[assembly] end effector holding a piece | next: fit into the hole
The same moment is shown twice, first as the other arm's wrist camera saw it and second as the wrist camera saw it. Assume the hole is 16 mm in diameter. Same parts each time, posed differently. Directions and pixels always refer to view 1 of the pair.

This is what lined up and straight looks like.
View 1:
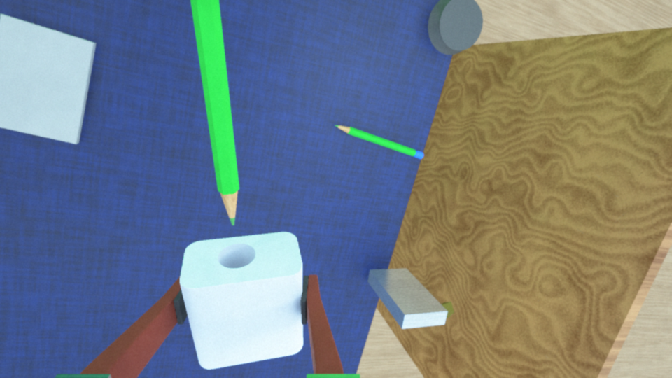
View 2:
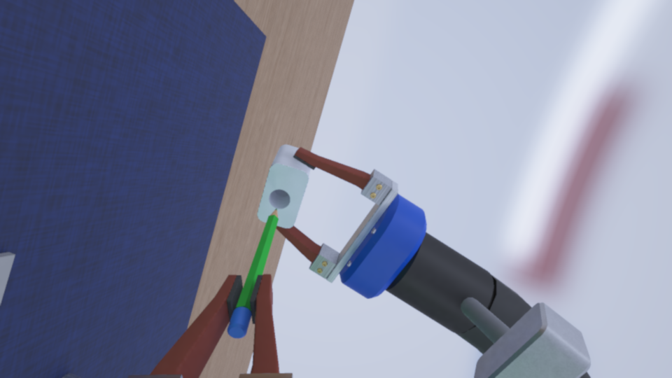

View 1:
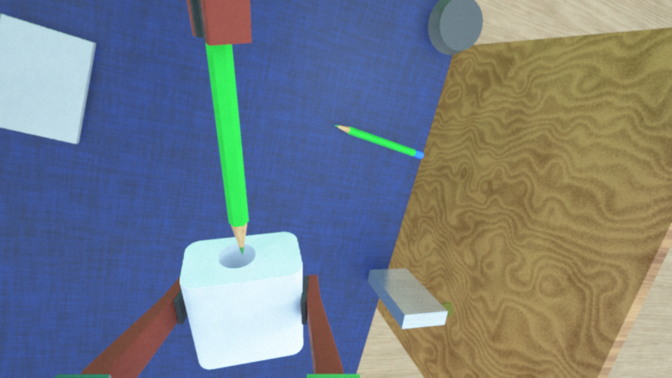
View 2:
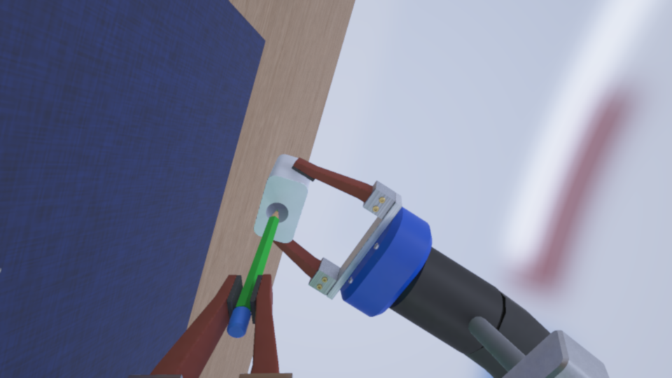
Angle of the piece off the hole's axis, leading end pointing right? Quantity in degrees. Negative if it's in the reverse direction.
0

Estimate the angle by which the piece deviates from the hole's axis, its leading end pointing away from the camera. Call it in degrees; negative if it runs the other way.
0

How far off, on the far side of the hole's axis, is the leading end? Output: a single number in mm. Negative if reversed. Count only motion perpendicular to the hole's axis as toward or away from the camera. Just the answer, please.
+0.3
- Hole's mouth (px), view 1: [237, 255]

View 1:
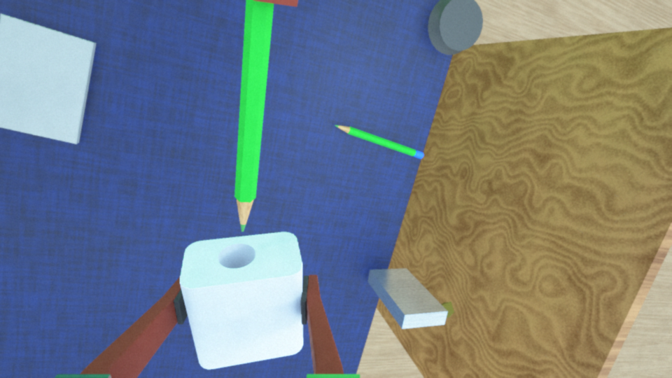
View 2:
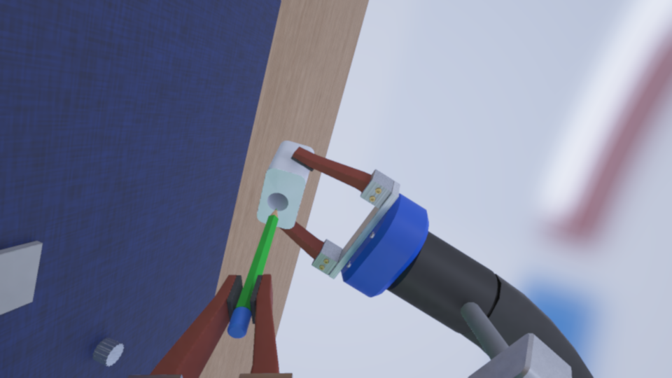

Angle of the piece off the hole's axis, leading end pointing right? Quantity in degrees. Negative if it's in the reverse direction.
-8

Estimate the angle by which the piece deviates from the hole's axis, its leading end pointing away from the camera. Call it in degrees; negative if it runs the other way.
+3

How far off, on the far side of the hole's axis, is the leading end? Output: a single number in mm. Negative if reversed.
-1.5
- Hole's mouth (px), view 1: [237, 255]
